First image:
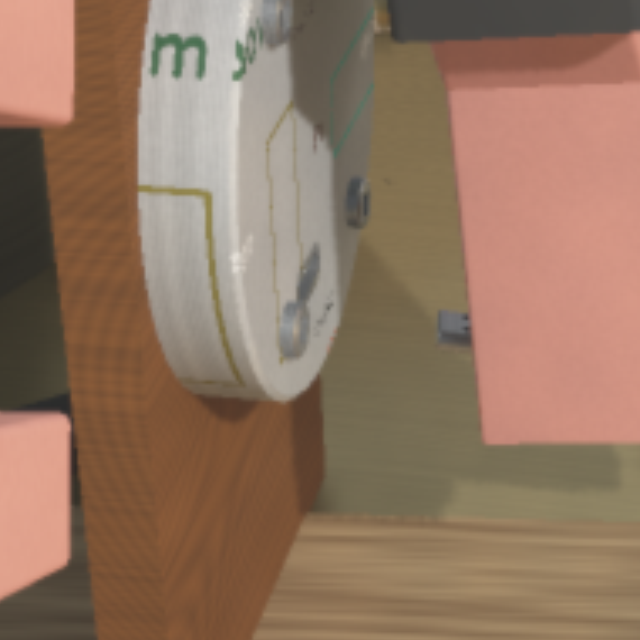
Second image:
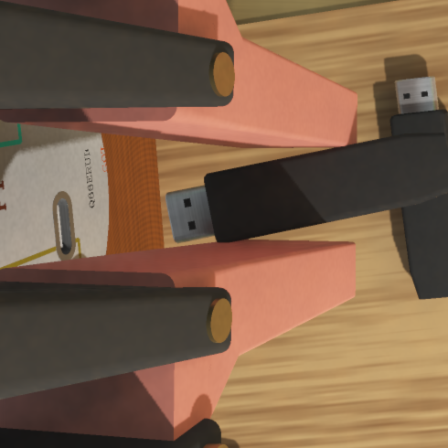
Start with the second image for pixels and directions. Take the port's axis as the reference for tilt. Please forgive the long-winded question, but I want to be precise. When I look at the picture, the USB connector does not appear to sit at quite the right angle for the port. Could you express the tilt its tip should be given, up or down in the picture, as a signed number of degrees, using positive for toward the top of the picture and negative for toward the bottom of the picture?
+11°
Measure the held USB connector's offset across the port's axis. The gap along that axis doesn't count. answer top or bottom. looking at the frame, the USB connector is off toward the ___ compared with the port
top
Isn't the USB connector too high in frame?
Yes
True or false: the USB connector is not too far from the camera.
False
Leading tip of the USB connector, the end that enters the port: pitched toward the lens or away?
Toward the lens
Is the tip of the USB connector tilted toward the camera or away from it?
toward
